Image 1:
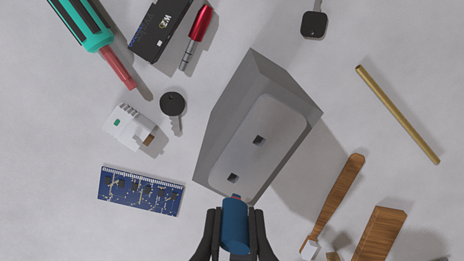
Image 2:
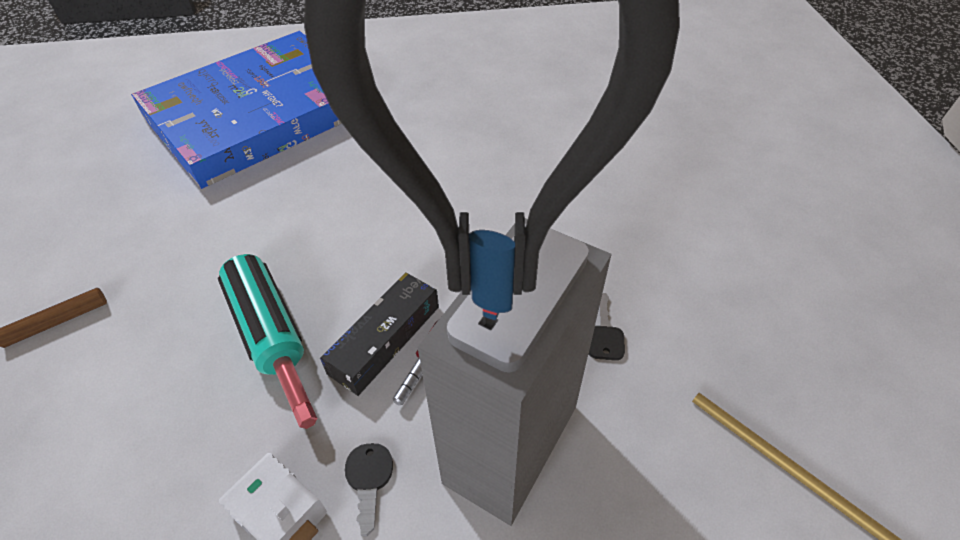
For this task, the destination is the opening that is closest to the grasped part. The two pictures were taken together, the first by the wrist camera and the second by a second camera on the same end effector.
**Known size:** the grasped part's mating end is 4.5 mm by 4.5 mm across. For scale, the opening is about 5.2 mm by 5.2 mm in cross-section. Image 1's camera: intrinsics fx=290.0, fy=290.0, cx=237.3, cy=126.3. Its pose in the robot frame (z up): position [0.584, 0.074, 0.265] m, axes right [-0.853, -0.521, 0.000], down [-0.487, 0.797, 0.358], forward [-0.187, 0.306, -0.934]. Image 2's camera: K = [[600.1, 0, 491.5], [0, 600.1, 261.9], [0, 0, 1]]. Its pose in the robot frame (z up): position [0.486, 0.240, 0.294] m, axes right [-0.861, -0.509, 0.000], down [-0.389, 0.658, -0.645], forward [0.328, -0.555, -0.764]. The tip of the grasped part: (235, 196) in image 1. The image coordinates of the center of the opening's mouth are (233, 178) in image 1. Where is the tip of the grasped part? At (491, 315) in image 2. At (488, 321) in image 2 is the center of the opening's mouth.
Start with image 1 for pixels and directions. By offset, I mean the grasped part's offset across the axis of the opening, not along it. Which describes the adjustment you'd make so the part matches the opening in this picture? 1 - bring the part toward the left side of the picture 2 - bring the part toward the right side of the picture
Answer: 1

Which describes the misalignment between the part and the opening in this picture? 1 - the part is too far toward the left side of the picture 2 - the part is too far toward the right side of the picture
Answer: 2

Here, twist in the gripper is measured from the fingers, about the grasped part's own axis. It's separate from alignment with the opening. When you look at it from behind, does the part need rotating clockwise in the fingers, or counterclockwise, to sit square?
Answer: counterclockwise

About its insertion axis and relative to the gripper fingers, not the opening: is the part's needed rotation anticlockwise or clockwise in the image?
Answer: anticlockwise

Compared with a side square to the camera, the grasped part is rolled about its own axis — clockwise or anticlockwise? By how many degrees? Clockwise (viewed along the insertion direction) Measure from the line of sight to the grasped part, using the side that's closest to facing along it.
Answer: Unclear from this view: somewhere between 26° clockwise and 6° anticlockwise. I'd look again from closer, or from another side.

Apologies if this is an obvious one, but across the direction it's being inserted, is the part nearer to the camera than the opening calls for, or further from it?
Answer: further

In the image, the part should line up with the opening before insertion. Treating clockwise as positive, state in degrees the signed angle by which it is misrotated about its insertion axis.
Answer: -10°
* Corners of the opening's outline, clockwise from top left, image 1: (231, 172), (240, 177), (234, 184), (226, 179)
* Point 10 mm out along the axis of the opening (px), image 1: (233, 188)
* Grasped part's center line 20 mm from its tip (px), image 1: (234, 222)
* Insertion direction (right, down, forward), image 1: [0.00, -0.36, 0.93]
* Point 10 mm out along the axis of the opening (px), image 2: (488, 303)
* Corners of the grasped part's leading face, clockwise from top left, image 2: (489, 310), (497, 313), (494, 320), (486, 317)
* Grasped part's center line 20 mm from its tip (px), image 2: (491, 274)
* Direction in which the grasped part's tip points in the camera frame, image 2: [0.00, 0.64, 0.76]
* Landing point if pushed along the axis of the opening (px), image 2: (491, 332)
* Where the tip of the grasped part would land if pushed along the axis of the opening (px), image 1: (235, 185)
